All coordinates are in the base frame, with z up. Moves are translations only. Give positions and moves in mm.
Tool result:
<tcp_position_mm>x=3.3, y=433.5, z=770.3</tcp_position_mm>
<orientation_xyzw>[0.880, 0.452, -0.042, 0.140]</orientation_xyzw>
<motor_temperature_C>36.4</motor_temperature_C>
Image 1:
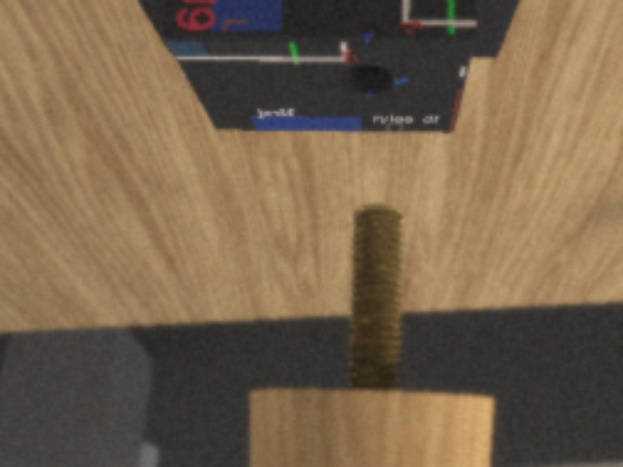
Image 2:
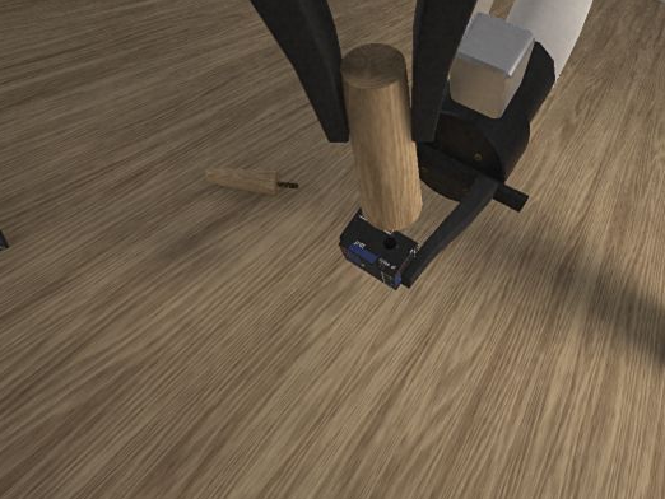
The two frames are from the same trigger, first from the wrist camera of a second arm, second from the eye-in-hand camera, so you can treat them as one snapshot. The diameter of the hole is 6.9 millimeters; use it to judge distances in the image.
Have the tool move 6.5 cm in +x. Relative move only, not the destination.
x=65.0, y=0.0, z=0.0
